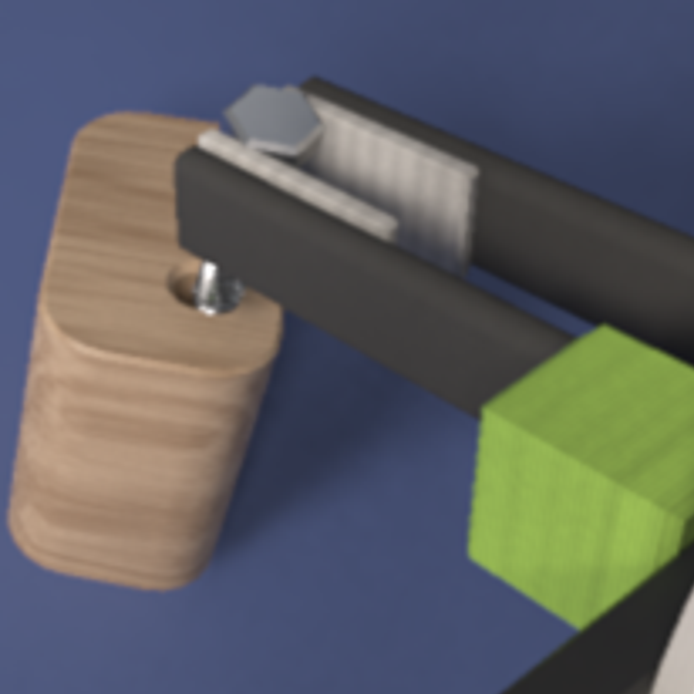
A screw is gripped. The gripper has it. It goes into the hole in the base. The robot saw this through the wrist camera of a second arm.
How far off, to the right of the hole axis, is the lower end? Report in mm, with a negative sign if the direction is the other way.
2.1
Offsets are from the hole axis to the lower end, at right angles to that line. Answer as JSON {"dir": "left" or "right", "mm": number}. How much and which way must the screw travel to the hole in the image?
{"dir": "left", "mm": 2.1}
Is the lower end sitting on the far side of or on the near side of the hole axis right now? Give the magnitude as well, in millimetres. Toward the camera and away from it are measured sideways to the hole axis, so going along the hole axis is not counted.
Near side, 4.7 mm
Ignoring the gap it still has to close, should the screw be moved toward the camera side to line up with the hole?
No
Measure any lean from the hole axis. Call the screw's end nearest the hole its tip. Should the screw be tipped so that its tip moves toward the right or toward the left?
Its tip should move toward the right.
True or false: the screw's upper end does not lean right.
false
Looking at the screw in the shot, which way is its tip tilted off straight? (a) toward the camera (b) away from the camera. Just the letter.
b
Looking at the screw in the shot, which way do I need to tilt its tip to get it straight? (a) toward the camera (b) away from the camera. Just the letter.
a
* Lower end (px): [216, 297]
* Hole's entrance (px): [201, 285]
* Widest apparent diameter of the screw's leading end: 48 px
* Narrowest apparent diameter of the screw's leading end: 36 px
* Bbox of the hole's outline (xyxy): [174, 266, 228, 304]
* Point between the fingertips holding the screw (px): [243, 160]
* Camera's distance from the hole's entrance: 20.0 cm
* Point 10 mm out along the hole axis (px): [216, 227]
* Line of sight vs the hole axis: 46 degrees
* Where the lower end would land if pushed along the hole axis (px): [211, 314]
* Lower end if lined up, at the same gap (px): [205, 268]
